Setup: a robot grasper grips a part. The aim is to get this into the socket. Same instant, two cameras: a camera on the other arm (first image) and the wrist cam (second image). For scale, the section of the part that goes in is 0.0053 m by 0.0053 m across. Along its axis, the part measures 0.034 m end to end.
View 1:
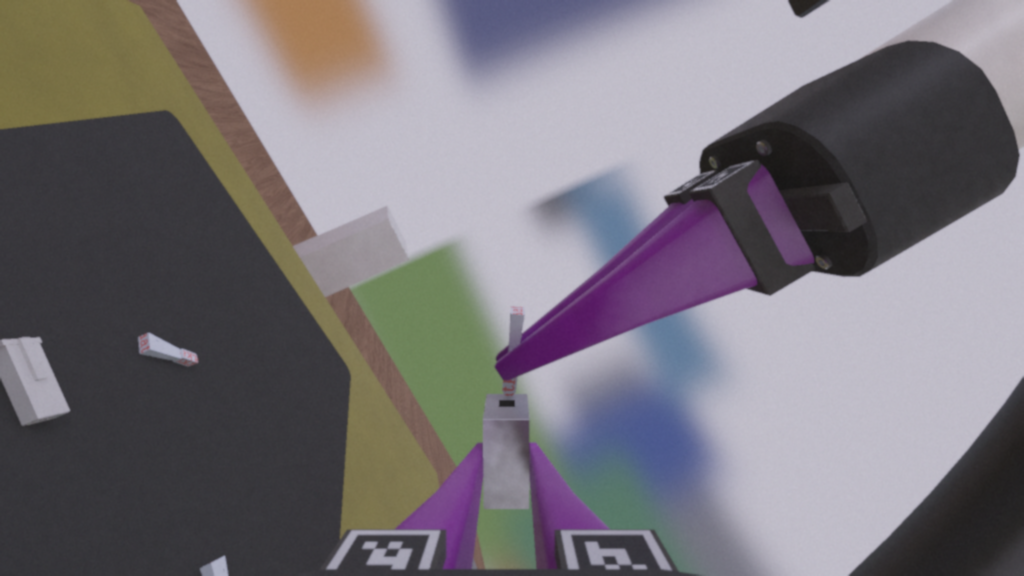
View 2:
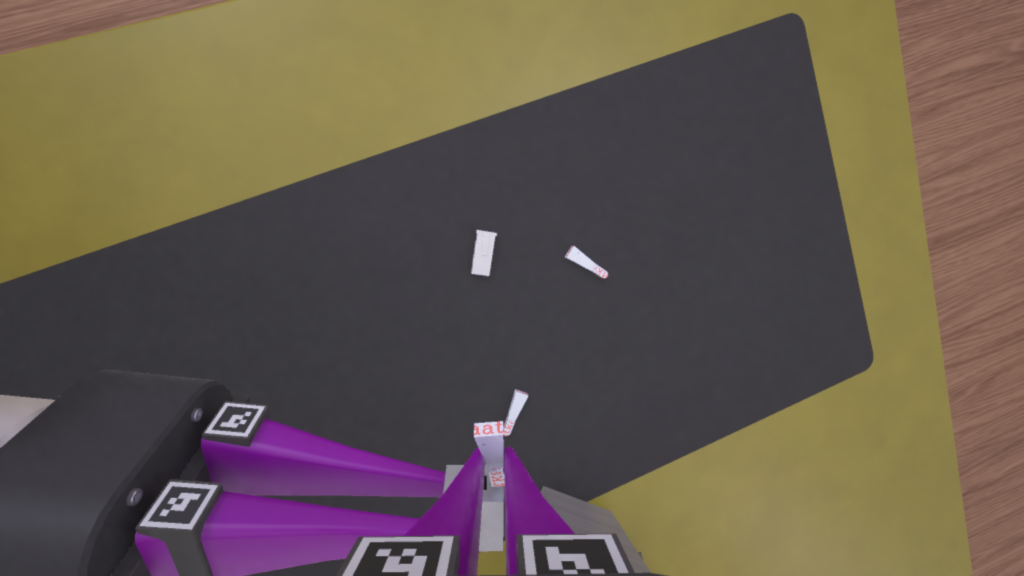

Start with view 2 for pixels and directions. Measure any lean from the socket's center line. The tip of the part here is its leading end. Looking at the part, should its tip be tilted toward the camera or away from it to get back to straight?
toward
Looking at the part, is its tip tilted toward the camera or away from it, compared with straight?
away
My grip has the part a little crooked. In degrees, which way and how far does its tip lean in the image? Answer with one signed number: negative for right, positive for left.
-6°
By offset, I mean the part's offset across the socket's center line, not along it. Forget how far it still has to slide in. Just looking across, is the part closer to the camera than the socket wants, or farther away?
closer
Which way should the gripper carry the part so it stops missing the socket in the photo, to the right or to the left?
It should carry it to the left.
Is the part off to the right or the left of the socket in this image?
The right
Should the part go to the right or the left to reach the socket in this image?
The left
